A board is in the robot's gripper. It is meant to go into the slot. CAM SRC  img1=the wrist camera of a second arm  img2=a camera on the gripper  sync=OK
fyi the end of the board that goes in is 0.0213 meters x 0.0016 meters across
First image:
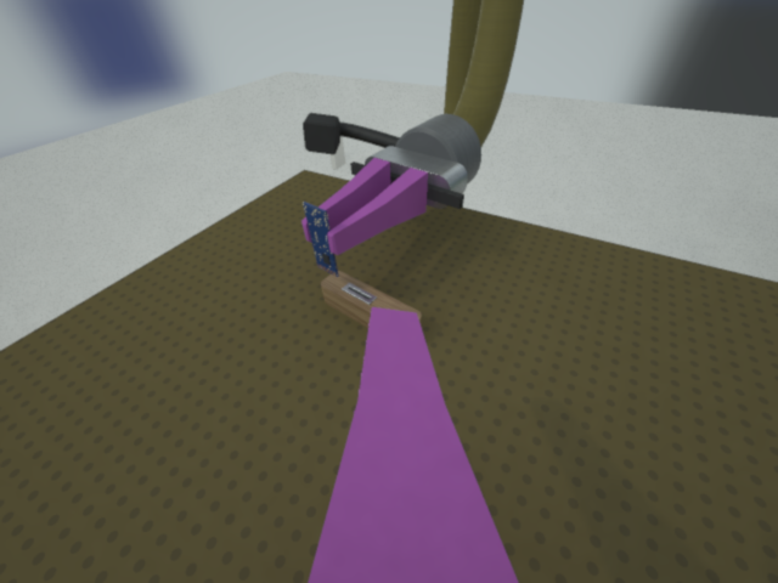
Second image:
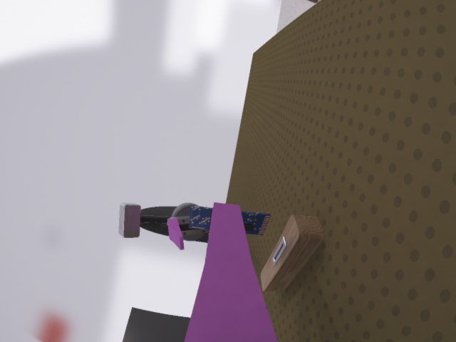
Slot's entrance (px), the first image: (358, 292)
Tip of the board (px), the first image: (328, 271)
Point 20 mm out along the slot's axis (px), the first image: (356, 273)
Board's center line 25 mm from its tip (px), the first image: (322, 245)
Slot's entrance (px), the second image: (278, 252)
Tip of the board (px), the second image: (266, 225)
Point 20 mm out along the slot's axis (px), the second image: (254, 251)
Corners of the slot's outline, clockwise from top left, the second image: (282, 242), (283, 245), (274, 261), (273, 258)
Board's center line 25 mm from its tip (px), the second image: (233, 222)
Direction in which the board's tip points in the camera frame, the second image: [0.99, 0.13, 0.09]
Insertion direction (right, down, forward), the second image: [0.99, 0.13, 0.09]
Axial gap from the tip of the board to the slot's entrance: 15.6 mm
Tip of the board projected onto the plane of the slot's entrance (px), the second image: (286, 226)
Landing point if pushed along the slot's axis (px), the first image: (331, 286)

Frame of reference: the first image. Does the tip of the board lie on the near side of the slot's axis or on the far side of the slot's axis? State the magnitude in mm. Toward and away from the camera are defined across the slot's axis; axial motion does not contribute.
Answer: 12.5 mm to the far side

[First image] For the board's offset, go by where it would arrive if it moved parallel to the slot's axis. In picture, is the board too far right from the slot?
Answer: No

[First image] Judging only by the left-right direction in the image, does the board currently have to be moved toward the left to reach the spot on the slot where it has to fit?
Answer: No

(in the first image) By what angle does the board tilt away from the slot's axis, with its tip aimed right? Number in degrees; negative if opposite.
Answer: 0

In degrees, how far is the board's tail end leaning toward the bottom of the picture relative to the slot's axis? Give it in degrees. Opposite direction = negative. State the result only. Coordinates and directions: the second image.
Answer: 0
